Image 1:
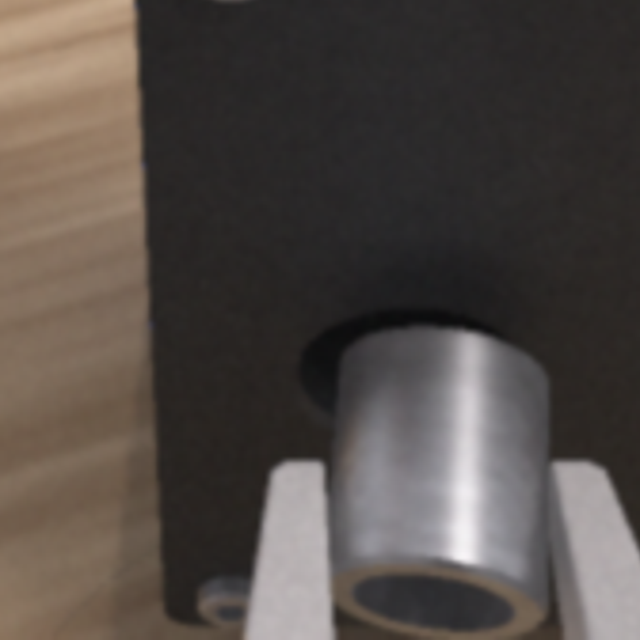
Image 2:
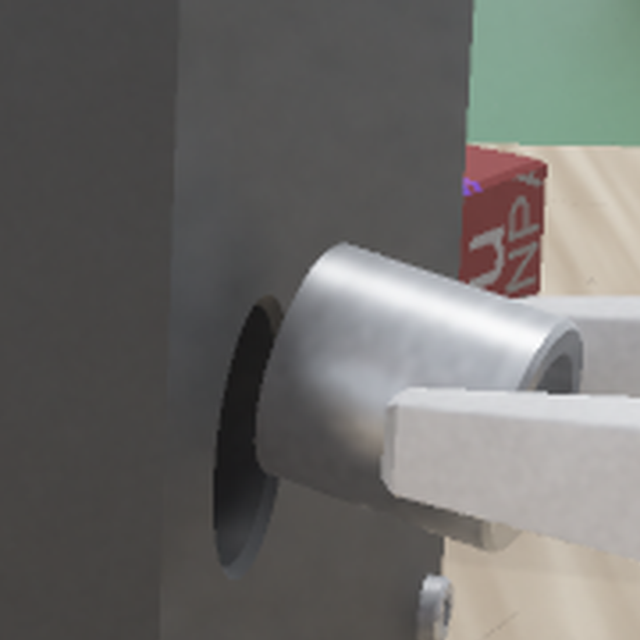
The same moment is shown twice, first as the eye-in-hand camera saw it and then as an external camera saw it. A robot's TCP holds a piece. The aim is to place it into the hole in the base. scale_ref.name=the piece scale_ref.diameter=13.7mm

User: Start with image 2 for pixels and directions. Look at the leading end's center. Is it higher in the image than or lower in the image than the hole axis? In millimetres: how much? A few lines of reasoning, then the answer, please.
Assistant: Leading end at (309, 359), hole at (253, 437)
Gap along the axis ≈ 2.5 mm
Pushed straight in, it lands at (265, 354)
Its miss has a component of 83.8 px up in the image
Scale that way ≈ 17.71 px/mm
Offset = 83.8 / 17.71 = 4.7 mm
So: Higher, 4.7 mm
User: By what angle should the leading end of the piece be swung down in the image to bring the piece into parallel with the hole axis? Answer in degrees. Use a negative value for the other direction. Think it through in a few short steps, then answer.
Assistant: Leading end at (309, 359)
10 mm back along its center line: (470, 415)
If it were straight, that would be at (482, 379)
The difference has a component of 36.8 px down in the image
At about 17.93 px/mm, that's 36.8 / 17.93 = 2.1 mm
Its tail end leans asin(2.1 / 10) = 12° that way, so its leading end points up in the image
So: 12
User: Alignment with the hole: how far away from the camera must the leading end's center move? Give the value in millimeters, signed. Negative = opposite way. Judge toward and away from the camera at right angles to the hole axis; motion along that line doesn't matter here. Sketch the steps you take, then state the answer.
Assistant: Image 2: leading end at (309, 359), hole at (253, 437)
Image 1: leading end at (443, 375), hole at (405, 378)
Let g be the gap along the axis, d the offset away from image 2's camera, and s the offset downward in image 2
s ≈ -4.7 mm
In image 2 it looks 2.6 mm out along the axis: 0.97 g + 0.24 d = 2.6
In image 1 it looks 2.6 mm across the axis (right is positive): 0.9 d - 0.44 s = 2.6
Solving: g = 2.5 mm, d = 0.6 mm
So: -0.6
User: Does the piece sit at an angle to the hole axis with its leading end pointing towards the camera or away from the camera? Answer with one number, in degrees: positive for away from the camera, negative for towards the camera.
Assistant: 5
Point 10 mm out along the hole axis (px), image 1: (419, 518)
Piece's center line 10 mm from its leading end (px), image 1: (436, 532)
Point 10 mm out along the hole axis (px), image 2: (425, 458)
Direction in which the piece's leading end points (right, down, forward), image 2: [-0.91, -0.30, 0.28]
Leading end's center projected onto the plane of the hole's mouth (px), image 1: (439, 341)
